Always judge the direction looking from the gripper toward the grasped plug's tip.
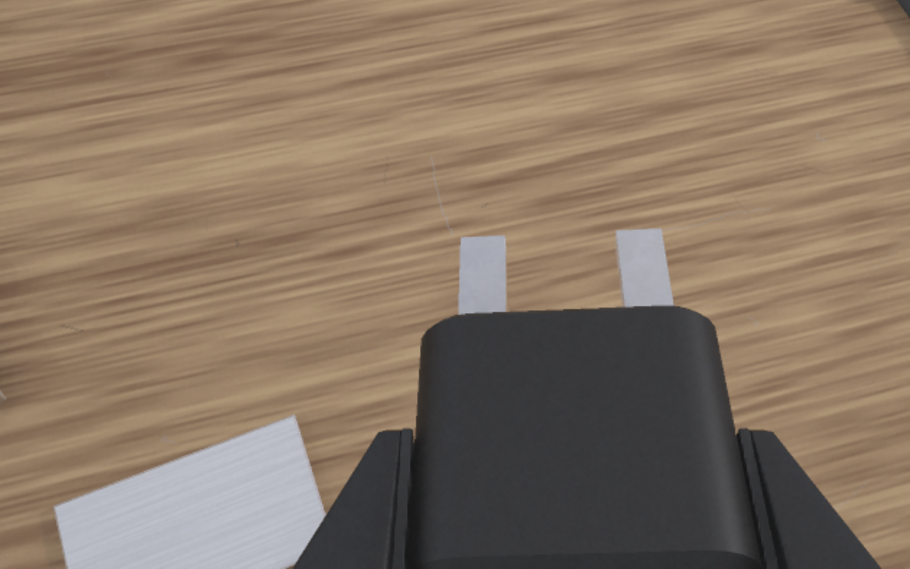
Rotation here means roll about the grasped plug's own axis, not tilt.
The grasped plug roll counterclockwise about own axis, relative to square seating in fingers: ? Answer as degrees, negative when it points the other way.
4
